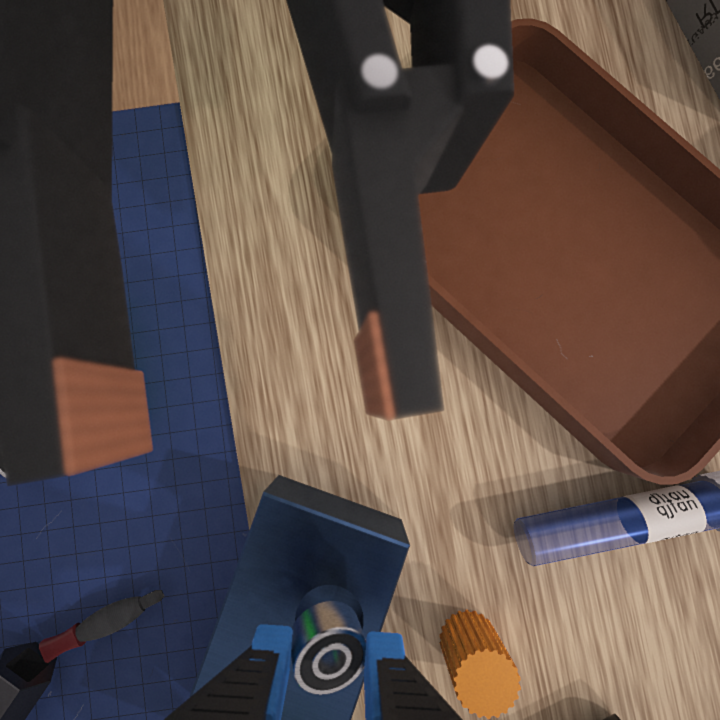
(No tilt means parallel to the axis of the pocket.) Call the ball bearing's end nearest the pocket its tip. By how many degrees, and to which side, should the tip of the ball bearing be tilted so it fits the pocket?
19° to the right
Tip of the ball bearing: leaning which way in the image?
Left
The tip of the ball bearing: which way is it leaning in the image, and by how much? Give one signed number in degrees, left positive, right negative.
19°
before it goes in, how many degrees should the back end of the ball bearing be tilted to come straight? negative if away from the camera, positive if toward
+13°
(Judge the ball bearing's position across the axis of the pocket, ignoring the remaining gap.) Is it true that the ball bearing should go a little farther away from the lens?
Yes
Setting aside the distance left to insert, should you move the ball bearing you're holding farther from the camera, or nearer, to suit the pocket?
Farther
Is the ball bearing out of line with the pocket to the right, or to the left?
left
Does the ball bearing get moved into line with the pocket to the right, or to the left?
right
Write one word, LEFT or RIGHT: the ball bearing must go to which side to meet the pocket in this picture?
RIGHT
